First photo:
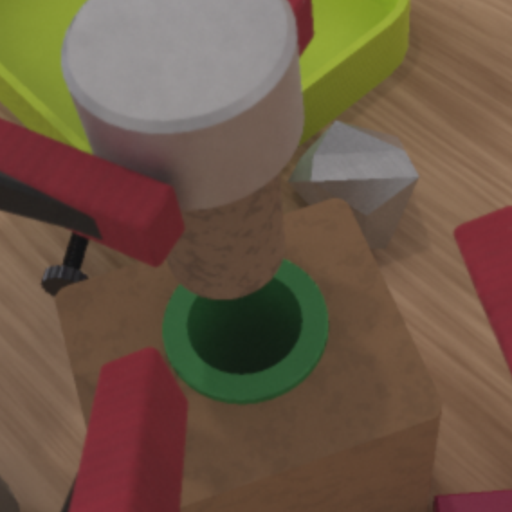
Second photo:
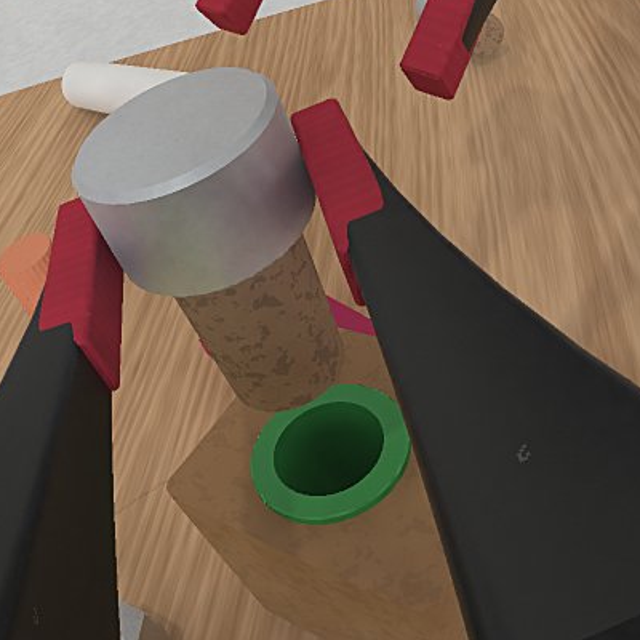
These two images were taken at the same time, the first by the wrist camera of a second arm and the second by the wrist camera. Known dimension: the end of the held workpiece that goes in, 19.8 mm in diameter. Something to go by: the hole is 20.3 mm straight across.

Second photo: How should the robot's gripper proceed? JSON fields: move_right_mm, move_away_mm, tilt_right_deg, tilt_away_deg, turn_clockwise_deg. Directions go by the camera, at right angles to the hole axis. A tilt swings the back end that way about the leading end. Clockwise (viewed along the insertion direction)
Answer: {"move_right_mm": -0.1, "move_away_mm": 0.2, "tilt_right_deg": 0, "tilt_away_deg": 0, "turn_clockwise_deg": 0}
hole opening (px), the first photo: (244, 321)
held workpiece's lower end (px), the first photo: (225, 247)
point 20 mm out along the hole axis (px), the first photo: (230, 261)
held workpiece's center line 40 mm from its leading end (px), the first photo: (184, 70)
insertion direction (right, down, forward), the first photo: [0.11, 0.54, 0.84]
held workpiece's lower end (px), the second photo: (287, 364)
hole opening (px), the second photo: (327, 447)
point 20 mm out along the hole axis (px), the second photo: (294, 380)
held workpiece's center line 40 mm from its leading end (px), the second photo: (187, 163)
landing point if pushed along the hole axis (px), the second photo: (328, 448)
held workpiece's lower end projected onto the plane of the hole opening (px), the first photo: (242, 321)

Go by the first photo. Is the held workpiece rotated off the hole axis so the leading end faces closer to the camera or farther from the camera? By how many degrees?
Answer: 0°
